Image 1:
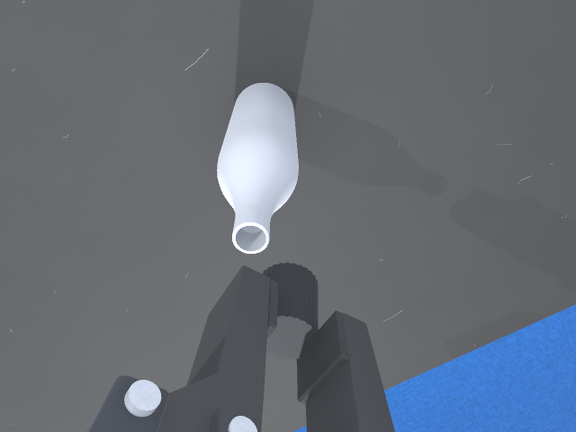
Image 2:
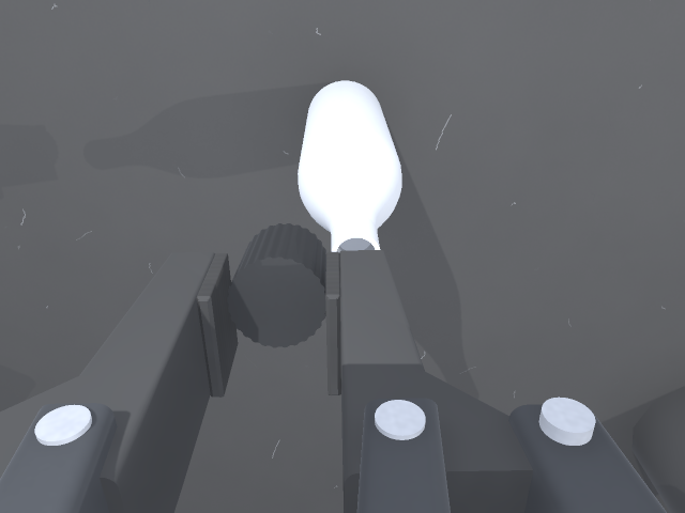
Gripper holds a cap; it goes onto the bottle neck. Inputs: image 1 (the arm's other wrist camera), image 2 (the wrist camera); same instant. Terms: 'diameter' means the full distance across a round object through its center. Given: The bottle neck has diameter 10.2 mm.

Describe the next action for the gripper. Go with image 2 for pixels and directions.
Tilt the cap's tail end 8° away from the viewer, pivoting on its leading end. Move the cap 14 mm to the right and 2 mm away from the viewer. Then slide it straight on.
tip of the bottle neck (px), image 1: x=250, y=238
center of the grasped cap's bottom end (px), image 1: x=288, y=284
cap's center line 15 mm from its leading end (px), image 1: x=284, y=329
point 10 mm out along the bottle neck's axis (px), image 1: x=248, y=260
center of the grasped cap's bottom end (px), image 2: x=286, y=263
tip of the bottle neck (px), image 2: x=356, y=255
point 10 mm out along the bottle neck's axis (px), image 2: x=358, y=280
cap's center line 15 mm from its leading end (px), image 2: x=279, y=296
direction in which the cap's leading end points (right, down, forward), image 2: [-0.02, -0.35, 0.94]
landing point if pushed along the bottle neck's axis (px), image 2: x=289, y=244
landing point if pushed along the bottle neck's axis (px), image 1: x=287, y=266

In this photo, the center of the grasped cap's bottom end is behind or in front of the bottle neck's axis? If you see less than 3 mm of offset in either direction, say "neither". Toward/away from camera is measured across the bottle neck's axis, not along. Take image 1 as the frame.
behind

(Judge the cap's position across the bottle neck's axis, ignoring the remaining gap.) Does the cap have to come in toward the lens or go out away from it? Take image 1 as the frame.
in
